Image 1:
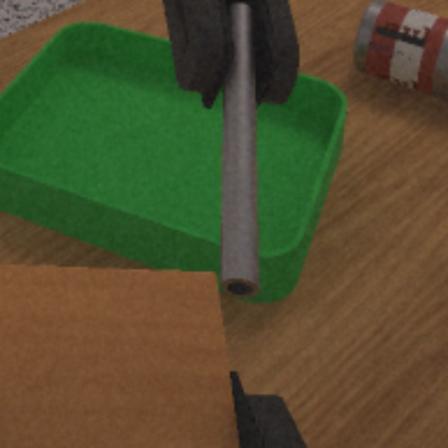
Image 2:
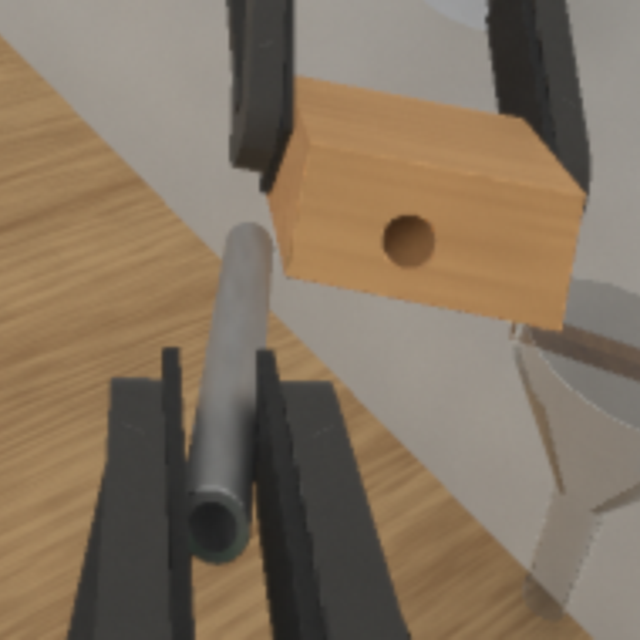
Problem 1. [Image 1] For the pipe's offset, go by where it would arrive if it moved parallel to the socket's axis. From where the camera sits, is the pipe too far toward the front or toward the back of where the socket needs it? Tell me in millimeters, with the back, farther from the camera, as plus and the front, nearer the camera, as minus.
+6 mm
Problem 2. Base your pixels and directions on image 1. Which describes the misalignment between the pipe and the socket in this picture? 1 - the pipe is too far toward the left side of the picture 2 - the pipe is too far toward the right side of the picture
2
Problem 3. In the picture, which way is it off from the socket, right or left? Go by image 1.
right
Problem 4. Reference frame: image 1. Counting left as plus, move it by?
20 mm
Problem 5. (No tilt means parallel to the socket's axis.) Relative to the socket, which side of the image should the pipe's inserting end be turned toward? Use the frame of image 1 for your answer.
Right
